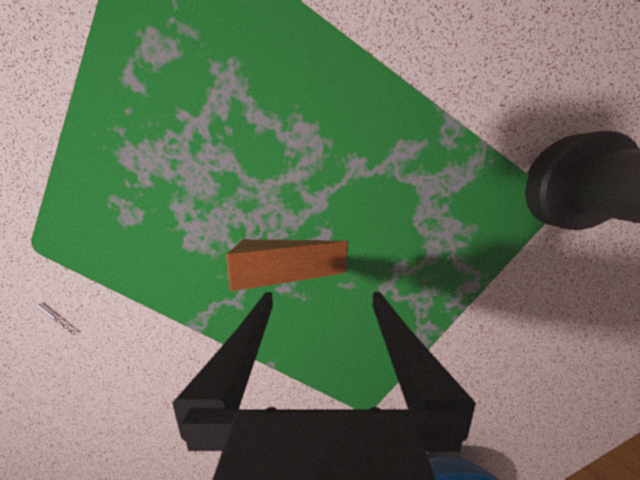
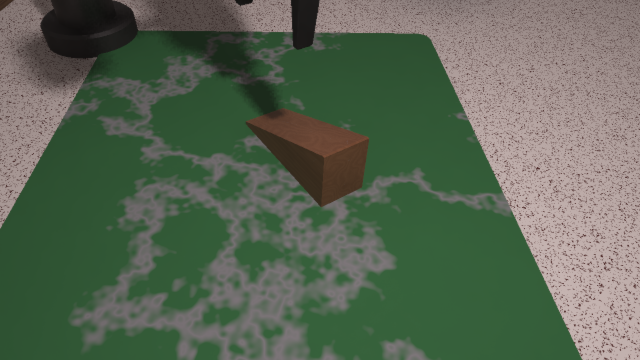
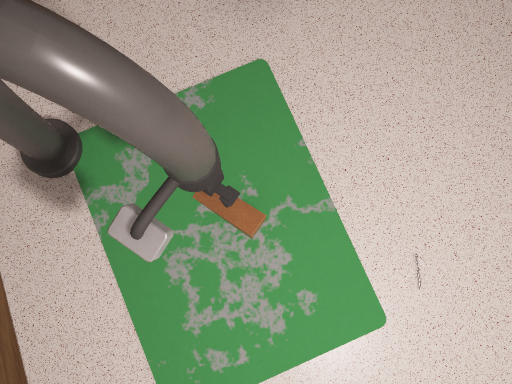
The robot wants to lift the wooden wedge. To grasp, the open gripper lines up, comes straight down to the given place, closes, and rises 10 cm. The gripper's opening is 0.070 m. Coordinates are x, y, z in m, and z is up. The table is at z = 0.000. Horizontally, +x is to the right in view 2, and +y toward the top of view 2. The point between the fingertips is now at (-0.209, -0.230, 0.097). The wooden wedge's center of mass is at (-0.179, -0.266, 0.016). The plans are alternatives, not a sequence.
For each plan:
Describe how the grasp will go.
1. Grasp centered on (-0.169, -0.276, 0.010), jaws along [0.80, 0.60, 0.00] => It's held firmly, and lifts cleanly.
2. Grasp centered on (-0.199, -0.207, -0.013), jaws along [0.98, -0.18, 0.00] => A finger hits the table on the way in.
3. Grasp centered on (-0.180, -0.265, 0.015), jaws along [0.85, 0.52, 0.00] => It's held firmly, and lifts cleanly.
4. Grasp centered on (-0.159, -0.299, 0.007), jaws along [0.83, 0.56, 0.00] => It's held firmly, and lifts cleanly.
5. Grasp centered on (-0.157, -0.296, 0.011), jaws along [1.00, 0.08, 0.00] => It slips out as the fingers close.
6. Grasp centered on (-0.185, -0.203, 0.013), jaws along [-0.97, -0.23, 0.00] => The fingers miss it, and close on air.
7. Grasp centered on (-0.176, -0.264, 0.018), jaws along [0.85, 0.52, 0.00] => It's held firmly, and lifts cleanly.
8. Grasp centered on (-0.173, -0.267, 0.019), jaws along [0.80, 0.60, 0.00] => It's held firmly, and lifts cleanly.
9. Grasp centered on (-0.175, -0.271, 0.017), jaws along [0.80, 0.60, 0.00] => It's held firmly, and lifts cleanly.
